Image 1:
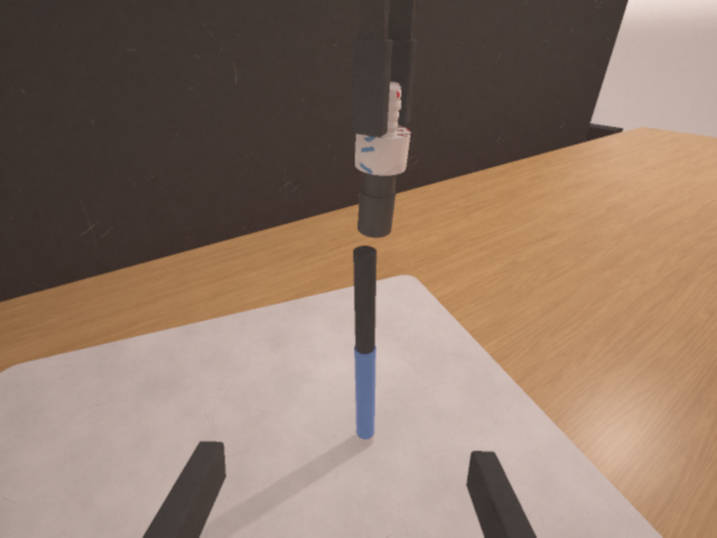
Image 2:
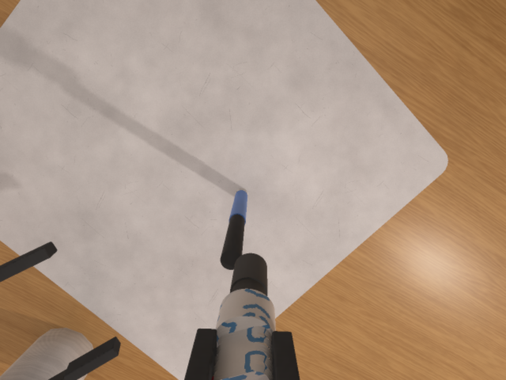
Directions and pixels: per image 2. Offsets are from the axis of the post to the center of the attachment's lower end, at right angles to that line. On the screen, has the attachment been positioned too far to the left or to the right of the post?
It has been positioned too far to the right.
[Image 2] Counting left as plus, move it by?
10 mm
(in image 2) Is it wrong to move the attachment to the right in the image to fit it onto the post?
Yes
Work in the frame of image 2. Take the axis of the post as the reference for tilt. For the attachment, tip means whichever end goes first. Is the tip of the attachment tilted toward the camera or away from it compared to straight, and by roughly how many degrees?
Toward the camera, 5.3°
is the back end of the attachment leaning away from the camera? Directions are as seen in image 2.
yes
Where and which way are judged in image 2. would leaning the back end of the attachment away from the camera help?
no
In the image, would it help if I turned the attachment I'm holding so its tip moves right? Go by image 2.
No
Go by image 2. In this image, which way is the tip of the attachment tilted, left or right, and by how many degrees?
Right, 1.7 degrees
